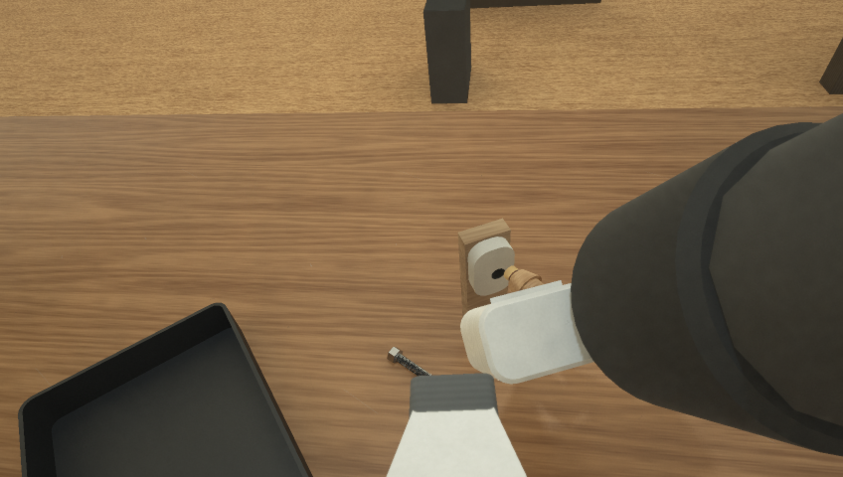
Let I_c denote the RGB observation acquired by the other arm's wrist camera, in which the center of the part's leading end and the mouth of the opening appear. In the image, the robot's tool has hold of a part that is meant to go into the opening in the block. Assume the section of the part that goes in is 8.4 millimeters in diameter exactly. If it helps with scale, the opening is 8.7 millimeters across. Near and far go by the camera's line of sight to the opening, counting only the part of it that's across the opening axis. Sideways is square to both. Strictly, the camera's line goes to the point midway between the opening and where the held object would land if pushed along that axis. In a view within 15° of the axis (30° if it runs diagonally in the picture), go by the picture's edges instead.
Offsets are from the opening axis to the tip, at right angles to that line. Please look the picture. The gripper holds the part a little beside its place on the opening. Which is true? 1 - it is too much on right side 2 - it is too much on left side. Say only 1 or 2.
1
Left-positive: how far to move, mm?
6 mm
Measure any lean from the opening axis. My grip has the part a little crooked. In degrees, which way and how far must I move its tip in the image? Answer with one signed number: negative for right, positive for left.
-14°
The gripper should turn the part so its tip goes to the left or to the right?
So the tip goes to the right.
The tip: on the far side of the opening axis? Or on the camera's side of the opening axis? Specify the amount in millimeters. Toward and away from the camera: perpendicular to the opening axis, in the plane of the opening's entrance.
Camera's side, 10 mm
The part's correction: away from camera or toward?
Away from the camera.
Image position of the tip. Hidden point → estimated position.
[509, 271]
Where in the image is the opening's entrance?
[498, 273]
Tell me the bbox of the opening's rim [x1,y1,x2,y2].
[491, 268, 504, 279]
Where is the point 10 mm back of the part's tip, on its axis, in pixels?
[521, 282]
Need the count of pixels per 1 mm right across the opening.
1.7
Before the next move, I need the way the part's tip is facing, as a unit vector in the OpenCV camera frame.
[-0.58, -0.57, 0.59]
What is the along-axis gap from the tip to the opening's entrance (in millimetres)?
9 mm
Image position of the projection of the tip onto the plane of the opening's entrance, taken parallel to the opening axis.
[501, 260]
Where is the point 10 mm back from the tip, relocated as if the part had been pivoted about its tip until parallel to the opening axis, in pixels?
[517, 284]
